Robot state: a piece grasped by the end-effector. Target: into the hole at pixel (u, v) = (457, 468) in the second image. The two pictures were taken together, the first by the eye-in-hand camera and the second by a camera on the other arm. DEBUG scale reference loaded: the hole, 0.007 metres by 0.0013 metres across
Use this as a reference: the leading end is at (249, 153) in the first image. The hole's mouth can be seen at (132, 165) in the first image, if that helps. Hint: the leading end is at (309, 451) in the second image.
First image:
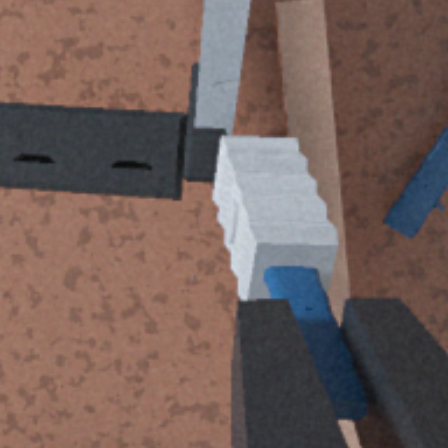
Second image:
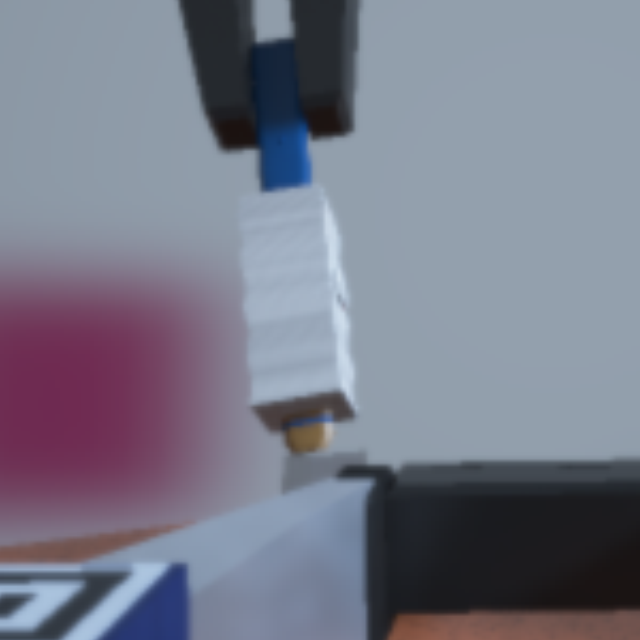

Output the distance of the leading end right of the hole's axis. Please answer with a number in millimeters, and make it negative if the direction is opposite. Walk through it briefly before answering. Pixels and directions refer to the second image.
Leading end at (309, 451), hole at (457, 468)
Gap along the axis ≈ 3.1 mm
Pushed straight in, it lands at (309, 475)
Its miss has a component of 147.9 px left
Scale that way ≈ 7.79 px/mm
Offset = 147.9 / 7.79 = 19.0 mm
=> -19.0

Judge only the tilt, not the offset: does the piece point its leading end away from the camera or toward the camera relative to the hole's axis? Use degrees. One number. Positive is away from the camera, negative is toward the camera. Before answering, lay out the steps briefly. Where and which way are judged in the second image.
If it were straight, the piece would be seen about 78° from end-on
It's seen about 109° from end-on
Its tail end leans 109 - 78 = 31° away from the camera, so its leading end points toward the camera
=> -31

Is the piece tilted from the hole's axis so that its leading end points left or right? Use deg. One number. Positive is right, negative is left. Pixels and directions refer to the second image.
5
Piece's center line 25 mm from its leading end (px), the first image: (276, 233)
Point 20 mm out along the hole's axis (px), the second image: (455, 316)
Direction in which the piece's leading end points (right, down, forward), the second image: [0.17, 0.87, -0.47]
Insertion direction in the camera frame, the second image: [0.01, 1.00, 0.03]
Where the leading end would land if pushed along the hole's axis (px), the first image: (248, 154)
